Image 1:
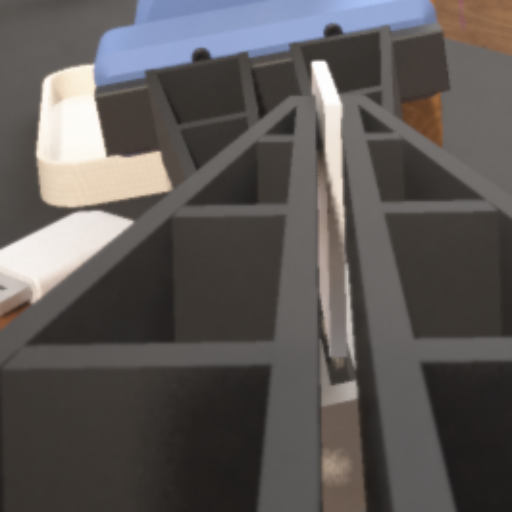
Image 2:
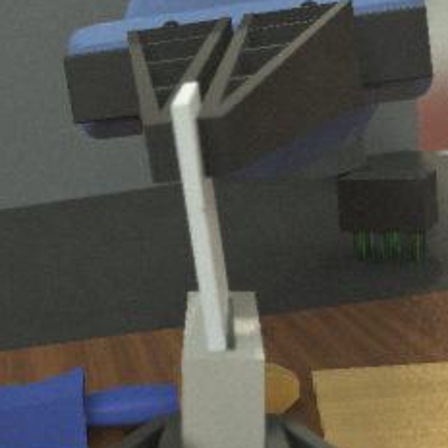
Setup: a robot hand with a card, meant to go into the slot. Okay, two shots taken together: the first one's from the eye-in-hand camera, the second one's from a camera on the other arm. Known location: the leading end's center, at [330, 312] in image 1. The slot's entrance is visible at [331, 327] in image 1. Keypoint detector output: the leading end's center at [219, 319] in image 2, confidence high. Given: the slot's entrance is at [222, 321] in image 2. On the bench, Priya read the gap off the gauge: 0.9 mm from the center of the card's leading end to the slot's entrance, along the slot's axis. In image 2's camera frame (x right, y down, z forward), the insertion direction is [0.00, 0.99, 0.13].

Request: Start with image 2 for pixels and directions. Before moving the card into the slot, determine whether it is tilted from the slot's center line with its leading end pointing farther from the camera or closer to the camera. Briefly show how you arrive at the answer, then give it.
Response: If it were straight, the card would be seen about 73° from end-on
It's seen about 71° from end-on
Its rear end leans 73 - 71 = 2° closer to the camera, so its leading end points farther from the camera
Answer: farther

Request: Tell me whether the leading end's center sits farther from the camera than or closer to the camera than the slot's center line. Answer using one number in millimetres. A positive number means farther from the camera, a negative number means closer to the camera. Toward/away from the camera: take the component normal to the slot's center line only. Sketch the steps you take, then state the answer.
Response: Image 2: leading end at [219, 319], slot at [222, 321]
Image 1: leading end at [330, 312], slot at [331, 327]
Let g be the gap along the axis, d the offset away from image 2's camera, and s the offset to the right in image 2
s ≈ -0.3 mm
In image 2 it looks 0.3 mm out along the axis: 0.96 g + 0.29 d = 0.3
In image 1 it looks 1.8 mm out along the axis: 0.87 g - 0.5 d - 0.01 s = 1.8
Solving: g = 0.9 mm, d = -2.0 mm
Answer: -2.0

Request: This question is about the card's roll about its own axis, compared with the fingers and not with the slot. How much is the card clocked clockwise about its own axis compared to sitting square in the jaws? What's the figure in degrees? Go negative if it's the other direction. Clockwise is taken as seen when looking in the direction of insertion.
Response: -4

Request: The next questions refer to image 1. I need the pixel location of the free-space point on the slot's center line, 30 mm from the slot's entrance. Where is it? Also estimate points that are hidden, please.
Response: [294, 113]

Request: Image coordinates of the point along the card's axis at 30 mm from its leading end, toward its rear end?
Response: [325, 94]

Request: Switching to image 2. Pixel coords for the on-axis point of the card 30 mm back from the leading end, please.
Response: [187, 107]

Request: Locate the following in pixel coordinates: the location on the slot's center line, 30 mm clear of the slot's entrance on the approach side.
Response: [222, 109]

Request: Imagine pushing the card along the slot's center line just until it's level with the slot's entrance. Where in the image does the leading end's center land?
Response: [219, 325]

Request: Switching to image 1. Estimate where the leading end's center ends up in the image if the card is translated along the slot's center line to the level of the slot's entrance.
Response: [331, 318]

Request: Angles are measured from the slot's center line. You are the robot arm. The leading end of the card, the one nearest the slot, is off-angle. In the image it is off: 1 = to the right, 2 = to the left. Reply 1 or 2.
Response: 2

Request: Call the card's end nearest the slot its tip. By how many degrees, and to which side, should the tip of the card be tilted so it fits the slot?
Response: 8° to the right

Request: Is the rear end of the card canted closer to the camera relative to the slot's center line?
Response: no

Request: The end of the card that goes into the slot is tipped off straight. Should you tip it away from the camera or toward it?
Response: away

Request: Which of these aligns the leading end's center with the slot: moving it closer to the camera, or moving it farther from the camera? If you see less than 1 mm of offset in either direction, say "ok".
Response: closer
